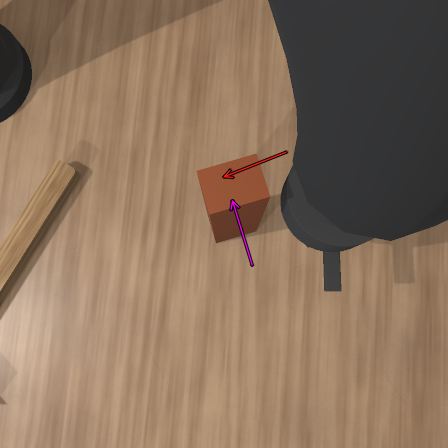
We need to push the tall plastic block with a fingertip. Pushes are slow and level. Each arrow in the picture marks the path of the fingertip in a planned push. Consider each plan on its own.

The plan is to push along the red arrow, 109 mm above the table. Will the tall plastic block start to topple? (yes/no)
yes

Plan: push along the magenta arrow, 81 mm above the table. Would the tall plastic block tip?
Yes.
